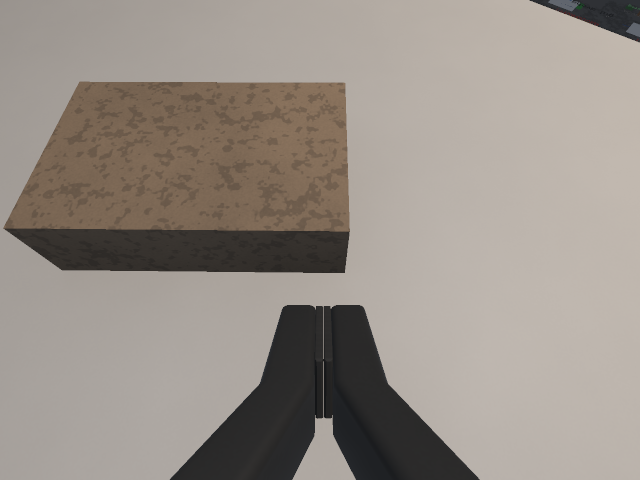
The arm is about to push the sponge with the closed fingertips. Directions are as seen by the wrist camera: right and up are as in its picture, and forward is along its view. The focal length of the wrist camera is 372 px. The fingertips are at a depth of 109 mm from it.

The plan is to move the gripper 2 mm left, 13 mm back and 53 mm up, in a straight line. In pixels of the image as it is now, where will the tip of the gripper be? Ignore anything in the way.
[314, 138]

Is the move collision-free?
Yes

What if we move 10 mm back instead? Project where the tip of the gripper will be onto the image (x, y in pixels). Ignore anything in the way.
[323, 341]

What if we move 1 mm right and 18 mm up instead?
[326, 269]

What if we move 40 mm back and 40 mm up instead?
[325, 167]
